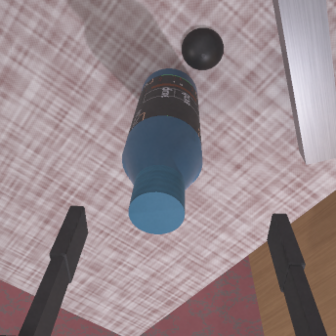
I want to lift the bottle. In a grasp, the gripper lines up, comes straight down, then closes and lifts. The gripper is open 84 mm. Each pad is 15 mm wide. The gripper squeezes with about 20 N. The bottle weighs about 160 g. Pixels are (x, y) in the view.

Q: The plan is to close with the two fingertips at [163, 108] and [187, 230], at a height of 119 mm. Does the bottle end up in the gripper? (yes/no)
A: yes
